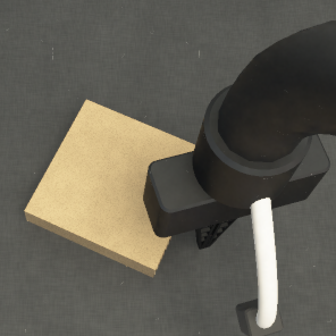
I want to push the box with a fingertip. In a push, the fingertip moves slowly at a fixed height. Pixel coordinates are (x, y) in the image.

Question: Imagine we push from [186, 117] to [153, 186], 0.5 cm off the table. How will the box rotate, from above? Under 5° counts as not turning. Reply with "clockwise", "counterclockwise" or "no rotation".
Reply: clockwise

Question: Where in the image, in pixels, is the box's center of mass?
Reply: [118, 185]

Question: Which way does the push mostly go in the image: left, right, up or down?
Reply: down
